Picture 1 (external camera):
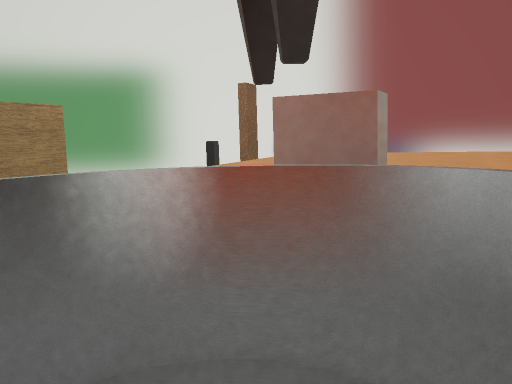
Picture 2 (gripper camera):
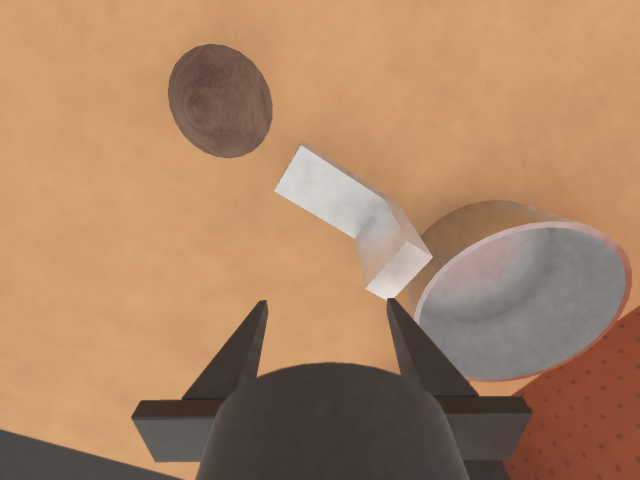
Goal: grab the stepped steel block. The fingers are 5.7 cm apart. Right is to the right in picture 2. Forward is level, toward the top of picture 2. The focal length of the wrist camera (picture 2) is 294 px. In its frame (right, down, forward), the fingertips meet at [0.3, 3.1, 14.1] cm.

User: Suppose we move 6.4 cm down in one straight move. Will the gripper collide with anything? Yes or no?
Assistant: Yes

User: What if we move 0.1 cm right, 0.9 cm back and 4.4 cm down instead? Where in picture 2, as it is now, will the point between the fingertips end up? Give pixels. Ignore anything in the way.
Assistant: [327, 270]

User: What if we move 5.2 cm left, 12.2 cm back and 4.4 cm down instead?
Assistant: [259, 386]

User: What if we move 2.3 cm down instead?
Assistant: [326, 277]

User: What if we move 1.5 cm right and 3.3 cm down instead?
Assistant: [352, 267]

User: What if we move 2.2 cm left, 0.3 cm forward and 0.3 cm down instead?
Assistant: [281, 295]

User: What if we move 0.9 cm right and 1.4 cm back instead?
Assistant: [344, 326]

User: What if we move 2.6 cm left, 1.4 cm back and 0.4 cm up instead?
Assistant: [274, 332]
